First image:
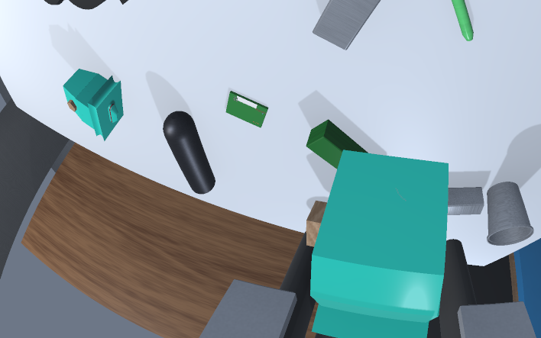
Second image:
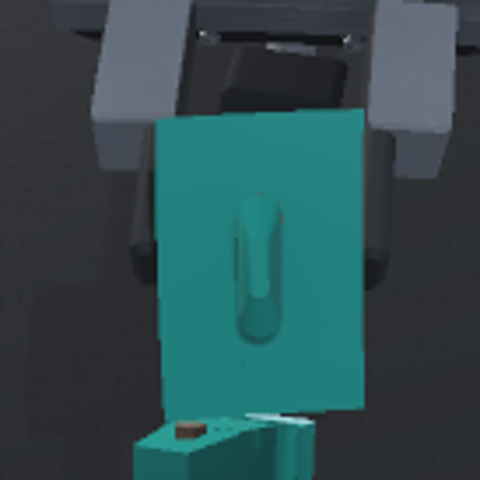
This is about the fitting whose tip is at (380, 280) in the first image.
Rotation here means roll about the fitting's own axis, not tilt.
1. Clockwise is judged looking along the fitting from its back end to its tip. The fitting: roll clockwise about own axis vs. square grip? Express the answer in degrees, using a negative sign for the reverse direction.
5

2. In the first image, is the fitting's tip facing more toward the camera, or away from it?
Away
